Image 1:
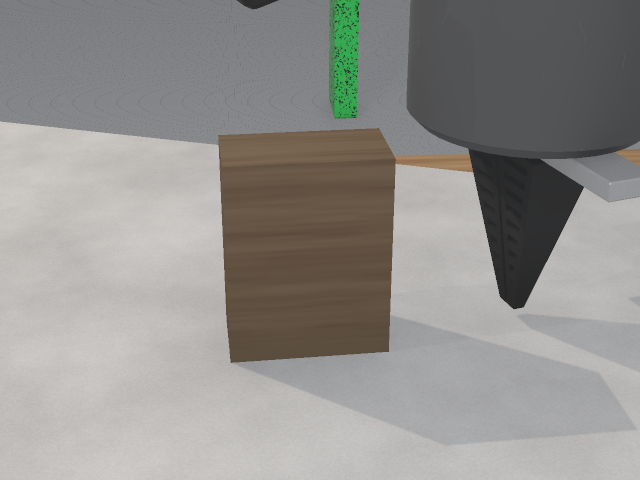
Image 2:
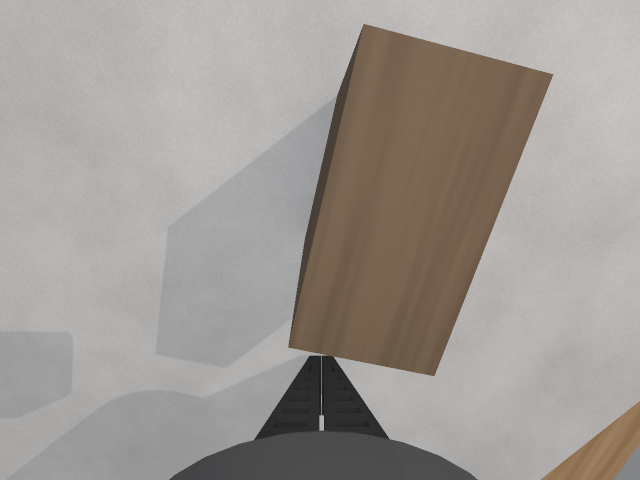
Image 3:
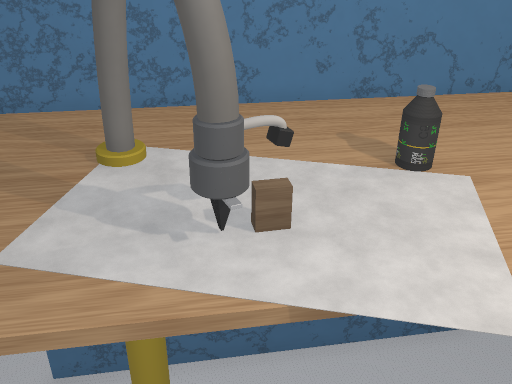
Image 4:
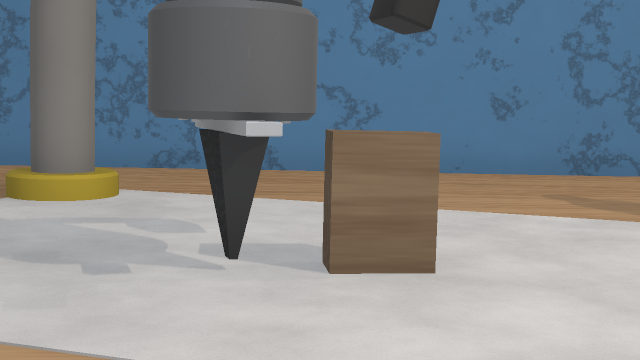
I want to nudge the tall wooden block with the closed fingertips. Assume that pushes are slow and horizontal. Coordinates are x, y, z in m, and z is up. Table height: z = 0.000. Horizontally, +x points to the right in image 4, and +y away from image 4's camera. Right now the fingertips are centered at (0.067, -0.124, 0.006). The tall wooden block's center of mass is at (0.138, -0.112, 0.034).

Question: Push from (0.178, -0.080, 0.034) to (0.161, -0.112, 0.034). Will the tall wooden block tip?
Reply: No.
